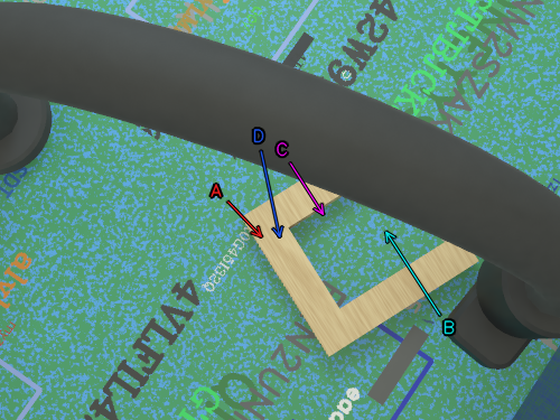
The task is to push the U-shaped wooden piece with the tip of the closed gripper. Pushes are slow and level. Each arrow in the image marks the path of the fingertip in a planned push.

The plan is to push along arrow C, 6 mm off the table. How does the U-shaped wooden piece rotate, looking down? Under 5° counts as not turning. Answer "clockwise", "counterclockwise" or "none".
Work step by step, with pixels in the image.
The push goes from (290, 163) to (322, 214).
In the image, it goes mostly down.
The center of mass is at (346, 248).
The push's line passes through the center of mass.
Pushing down, through the center of mass, slides it with almost no turn.
Answer: none
